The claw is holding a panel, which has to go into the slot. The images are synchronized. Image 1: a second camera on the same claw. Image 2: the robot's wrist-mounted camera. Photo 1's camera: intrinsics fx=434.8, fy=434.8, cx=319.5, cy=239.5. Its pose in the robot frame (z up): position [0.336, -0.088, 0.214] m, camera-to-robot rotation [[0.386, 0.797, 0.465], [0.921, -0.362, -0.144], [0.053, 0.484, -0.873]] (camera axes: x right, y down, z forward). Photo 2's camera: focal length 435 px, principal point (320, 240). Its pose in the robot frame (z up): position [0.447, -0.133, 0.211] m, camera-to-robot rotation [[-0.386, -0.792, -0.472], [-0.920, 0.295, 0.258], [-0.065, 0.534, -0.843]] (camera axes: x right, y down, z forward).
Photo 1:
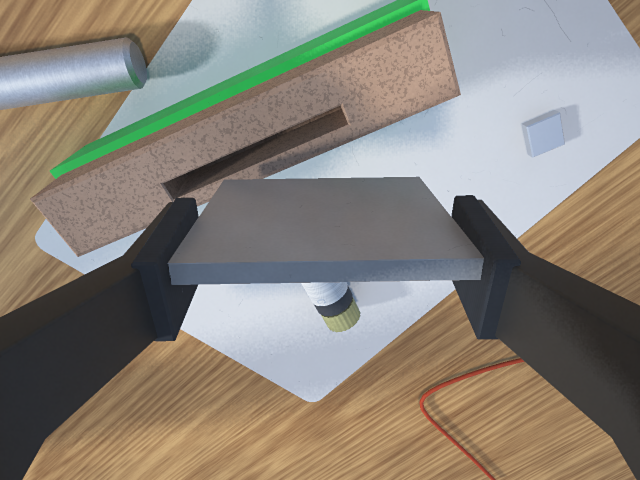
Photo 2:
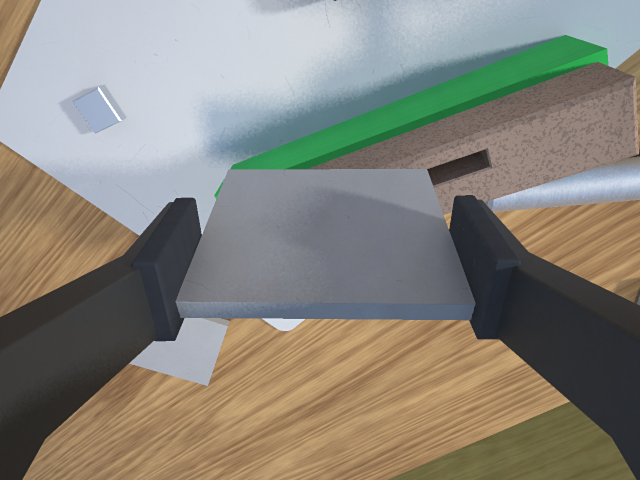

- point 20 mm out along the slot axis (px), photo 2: (396, 217)
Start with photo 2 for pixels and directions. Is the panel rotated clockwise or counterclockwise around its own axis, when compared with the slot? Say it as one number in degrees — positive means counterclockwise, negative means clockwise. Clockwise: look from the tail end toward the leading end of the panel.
-22
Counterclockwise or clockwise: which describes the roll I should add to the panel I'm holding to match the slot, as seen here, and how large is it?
Counterclockwise, 22°.
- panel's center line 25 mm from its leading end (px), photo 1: (323, 209)
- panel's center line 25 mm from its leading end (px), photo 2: (326, 216)
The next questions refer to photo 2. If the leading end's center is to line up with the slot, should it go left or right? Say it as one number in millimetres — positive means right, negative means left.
23
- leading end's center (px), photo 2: (327, 175)
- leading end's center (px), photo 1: (321, 185)
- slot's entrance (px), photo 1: (253, 155)
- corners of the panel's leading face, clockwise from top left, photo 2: (228, 169), (426, 168), (424, 182), (230, 182)
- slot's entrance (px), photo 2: (392, 191)
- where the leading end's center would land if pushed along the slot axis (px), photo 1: (320, 177)
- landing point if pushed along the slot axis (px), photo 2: (328, 166)
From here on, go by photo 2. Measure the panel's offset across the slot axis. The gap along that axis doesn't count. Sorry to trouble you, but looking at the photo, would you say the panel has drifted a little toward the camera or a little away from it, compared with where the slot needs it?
toward
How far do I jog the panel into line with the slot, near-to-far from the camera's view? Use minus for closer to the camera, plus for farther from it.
+11 mm
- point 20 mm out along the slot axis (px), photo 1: (248, 174)
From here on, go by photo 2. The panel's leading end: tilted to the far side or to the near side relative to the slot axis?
near side
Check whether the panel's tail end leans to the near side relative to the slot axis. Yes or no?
no
